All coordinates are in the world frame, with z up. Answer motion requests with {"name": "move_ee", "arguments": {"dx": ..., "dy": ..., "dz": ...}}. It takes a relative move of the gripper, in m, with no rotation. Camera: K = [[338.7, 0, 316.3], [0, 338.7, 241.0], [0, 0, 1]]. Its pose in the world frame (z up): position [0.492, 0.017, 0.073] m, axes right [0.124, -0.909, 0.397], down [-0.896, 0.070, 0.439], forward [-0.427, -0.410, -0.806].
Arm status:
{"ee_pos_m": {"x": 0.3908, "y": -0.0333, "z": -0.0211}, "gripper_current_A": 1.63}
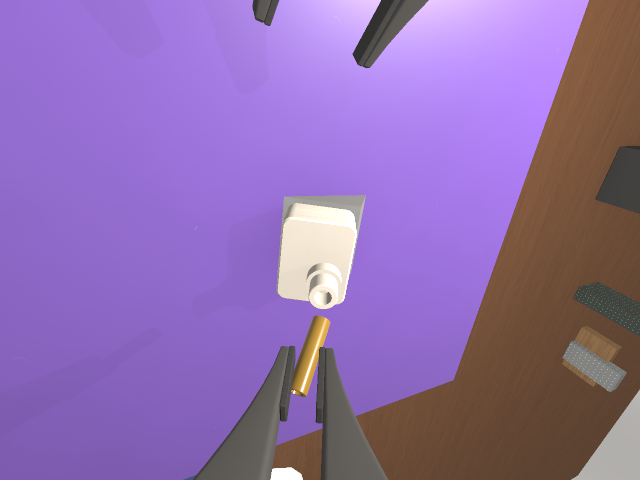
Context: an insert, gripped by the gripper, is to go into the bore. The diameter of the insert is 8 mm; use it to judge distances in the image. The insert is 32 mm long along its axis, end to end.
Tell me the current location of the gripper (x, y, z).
{"x": 0.3908, "y": -0.0333, "z": -0.0211}
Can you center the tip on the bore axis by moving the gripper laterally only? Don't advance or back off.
{"name": "move_ee", "arguments": {"dx": 0.0023, "dy": 0.0002, "dz": -0.0001}}
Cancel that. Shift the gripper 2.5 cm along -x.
{"name": "move_ee", "arguments": {"dx": -0.0250, "dy": 0.0000, "dz": 0.0000}}
